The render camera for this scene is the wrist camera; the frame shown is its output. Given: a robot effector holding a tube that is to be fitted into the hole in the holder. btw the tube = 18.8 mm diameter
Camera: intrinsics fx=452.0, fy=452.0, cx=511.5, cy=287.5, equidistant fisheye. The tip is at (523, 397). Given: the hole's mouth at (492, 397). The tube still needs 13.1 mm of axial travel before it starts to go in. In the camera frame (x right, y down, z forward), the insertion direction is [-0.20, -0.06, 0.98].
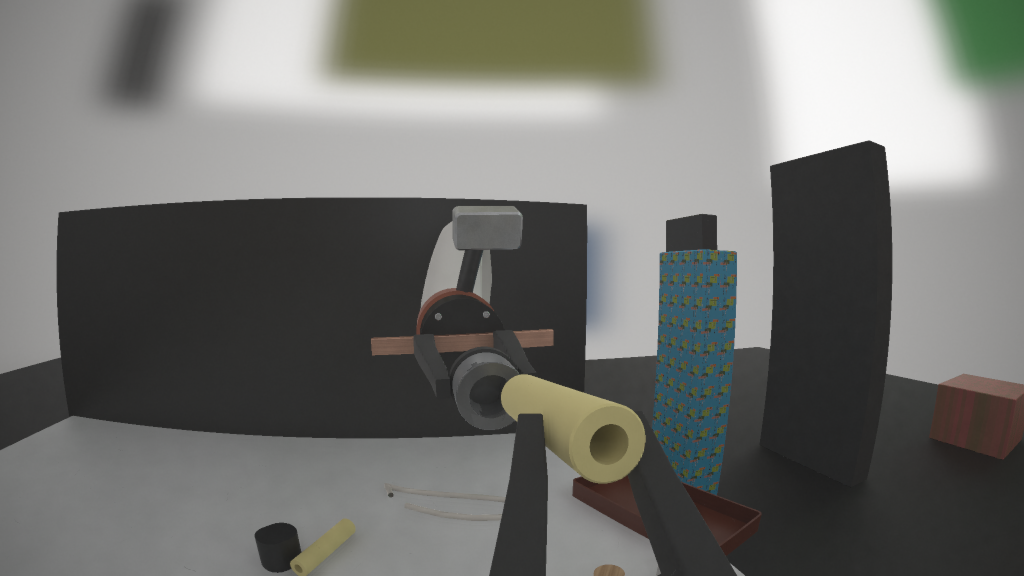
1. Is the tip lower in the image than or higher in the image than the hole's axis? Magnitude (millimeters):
Higher, 3 mm
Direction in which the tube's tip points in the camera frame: [-0.19, 0.11, 0.98]
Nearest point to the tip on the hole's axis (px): (497, 406)
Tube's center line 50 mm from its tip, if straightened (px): (560, 443)
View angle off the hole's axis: 19°
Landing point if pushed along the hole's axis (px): (517, 388)
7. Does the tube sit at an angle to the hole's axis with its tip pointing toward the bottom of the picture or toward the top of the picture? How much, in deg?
Down, 10°
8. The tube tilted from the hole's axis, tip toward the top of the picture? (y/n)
No
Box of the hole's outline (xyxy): [469, 375, 514, 418]
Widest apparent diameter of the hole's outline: 45 px
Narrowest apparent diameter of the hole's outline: 42 px
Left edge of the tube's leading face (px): (501, 398)
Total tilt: 10°
